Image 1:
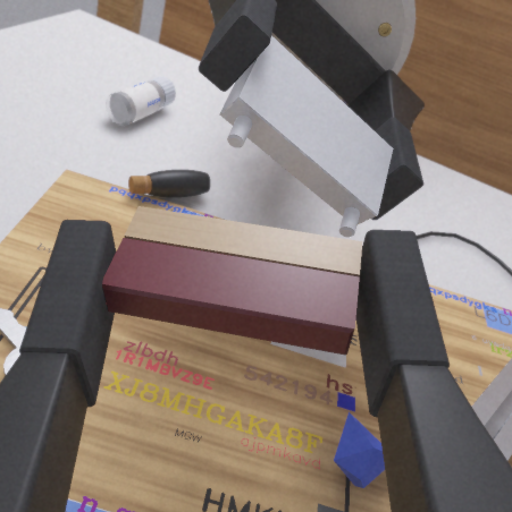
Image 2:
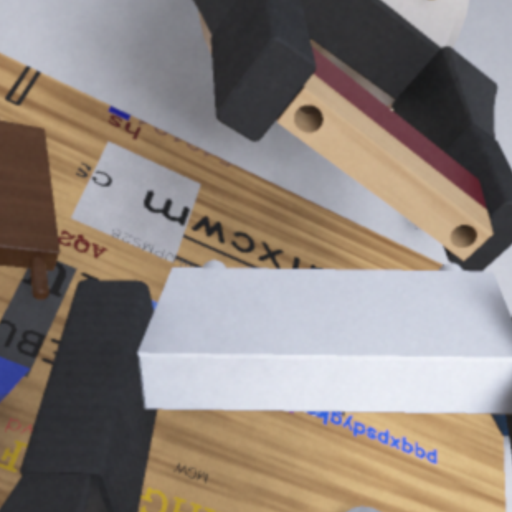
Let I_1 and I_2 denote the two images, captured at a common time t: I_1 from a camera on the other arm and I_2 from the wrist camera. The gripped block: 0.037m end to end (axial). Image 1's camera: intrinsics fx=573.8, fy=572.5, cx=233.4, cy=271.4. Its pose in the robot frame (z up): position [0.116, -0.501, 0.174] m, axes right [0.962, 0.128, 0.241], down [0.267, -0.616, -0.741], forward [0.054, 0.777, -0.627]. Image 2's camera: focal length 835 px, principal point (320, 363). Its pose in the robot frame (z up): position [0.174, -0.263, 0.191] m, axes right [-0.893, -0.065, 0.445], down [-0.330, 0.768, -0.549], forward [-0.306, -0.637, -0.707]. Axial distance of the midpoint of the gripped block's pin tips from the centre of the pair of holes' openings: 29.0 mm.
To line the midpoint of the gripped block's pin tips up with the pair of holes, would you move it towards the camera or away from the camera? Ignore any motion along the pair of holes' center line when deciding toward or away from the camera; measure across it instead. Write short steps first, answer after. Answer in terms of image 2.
Image 2: leading end at (332, 272), pair of holes at (389, 180)
Image 1: leading end at (293, 190), pair of holes at (247, 237)
Let g be the gap along the axis, d the offset away from image 2's camera, and s the offset to the right in image 2
s ≈ -11.3 mm
In image 2 it looks 14.5 mm out along the axis: 0.47 g + 0.88 d + 0.06 s = 14.5
In image 1 it looks 15.3 mm out along the axis: 0.71 g - 0.59 d + 0.38 s = 15.3
Solving: g = 29.0 mm, d = 1.7 mm
Answer: Towards
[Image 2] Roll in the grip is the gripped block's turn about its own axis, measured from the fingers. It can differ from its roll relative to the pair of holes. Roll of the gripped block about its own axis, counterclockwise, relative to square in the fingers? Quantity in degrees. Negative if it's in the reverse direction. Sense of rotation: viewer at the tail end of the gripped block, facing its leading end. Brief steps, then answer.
Across its leading end, its midline runs from (202, 270) to (461, 273)
Square in the fingers, that would run from (202, 270) to (461, 273)
So it's rolled about 0°
Answer: 0
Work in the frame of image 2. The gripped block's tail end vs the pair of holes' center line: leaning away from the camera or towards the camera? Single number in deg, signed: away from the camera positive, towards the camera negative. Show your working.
If it were straight, the gripped block would be seen about 34° from end-on
It's seen about 24° from end-on
Its tail end leans 34 - 24 = 10° towards the camera, so its leading end points away from the camera
Answer: -10
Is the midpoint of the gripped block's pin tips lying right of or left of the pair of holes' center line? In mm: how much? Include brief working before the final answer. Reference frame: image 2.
Leading end at (332, 272), pair of holes at (389, 180)
Gap along the axis ≈ 29.0 mm
Pushed straight in, it lands at (333, 191)
Its miss has a component of 56.5 px left
Scale that way ≈ 5.02 px/mm
Offset = 56.5 / 5.02 = 11.3 mm
Answer: Left, 11.3 mm
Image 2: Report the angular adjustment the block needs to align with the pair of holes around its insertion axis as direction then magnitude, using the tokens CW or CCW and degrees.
CW 38
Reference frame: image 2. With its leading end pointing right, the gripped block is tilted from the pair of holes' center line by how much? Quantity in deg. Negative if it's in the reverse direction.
-1
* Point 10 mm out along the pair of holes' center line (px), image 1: (255, 208)
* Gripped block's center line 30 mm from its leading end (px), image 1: (318, 117)
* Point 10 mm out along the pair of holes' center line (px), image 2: (392, 205)
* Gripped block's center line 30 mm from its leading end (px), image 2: (332, 358)
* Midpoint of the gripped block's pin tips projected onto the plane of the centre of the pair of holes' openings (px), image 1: (276, 269)
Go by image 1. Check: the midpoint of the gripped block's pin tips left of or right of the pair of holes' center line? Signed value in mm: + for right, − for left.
8.1
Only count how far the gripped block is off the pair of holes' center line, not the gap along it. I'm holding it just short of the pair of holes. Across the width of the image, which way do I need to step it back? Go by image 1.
To the left.
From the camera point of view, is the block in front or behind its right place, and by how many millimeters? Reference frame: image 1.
Behind, 8.0 mm
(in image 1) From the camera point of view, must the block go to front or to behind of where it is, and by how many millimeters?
To front, 8.0 mm
